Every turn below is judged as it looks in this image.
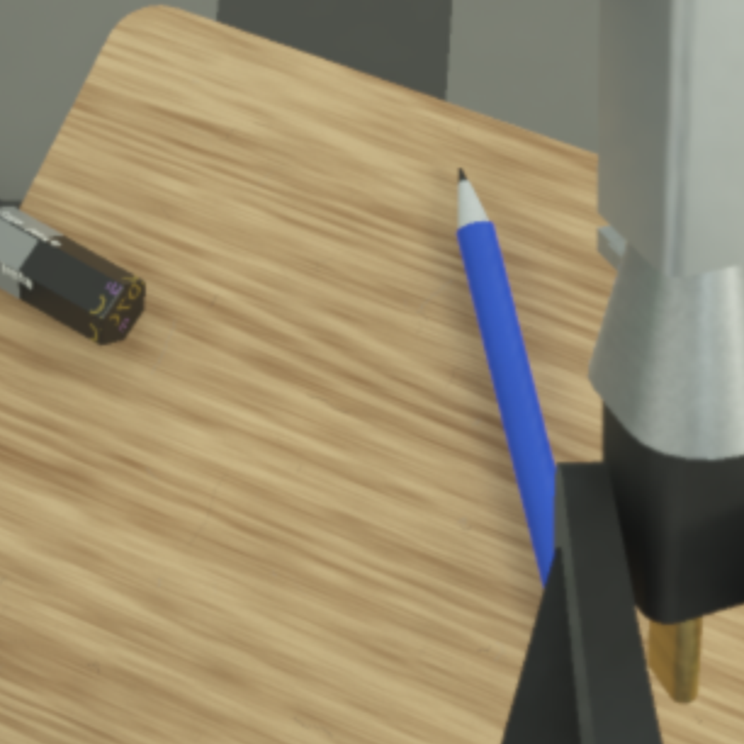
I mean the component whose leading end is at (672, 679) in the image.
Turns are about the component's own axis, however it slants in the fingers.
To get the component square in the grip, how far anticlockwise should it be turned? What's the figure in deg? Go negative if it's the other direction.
-18.5
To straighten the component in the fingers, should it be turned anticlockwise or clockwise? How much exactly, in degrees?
Clockwise, 18.5°
